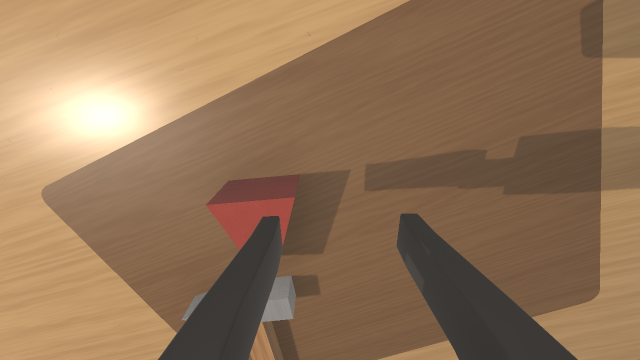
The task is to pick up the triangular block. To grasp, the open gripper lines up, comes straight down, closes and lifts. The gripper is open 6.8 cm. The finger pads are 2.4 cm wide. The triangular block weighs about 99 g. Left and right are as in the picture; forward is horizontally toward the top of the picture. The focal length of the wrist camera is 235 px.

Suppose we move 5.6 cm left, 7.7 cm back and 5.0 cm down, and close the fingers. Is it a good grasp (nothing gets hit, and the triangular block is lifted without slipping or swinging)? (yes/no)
yes

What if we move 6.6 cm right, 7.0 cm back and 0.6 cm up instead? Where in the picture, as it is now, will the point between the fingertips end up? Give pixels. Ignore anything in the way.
(435, 325)

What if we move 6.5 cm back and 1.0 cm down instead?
(335, 298)
